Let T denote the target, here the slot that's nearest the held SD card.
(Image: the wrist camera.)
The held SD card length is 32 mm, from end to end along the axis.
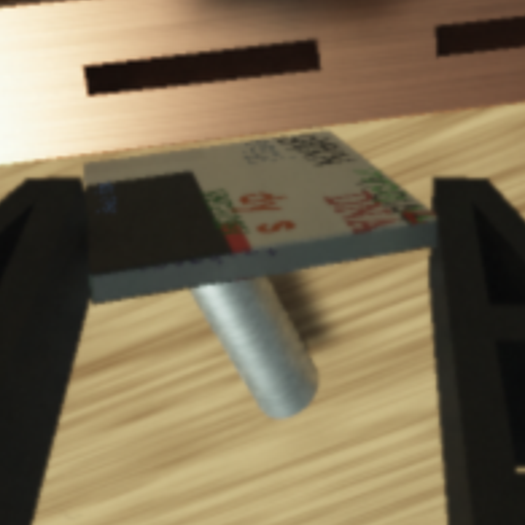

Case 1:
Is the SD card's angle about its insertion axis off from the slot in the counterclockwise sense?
No.
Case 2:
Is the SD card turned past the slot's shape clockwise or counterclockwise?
clockwise
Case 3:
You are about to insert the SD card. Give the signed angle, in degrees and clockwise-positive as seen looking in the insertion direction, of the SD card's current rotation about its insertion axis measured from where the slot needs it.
+3°
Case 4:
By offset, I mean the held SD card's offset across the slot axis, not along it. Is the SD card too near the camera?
No
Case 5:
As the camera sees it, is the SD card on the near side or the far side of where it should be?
the far side
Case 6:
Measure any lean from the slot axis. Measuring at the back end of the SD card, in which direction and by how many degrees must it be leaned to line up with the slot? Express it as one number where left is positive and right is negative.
+8°
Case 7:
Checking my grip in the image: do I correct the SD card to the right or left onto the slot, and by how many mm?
Left, 1.4 mm
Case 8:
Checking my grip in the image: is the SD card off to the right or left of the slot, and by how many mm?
Right, 1.4 mm
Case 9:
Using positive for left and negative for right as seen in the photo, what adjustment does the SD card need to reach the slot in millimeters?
+1.4 mm
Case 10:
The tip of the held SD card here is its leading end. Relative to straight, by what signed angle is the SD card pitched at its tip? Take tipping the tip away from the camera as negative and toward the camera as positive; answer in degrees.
-18°
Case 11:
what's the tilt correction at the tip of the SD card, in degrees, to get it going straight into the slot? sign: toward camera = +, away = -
+18°
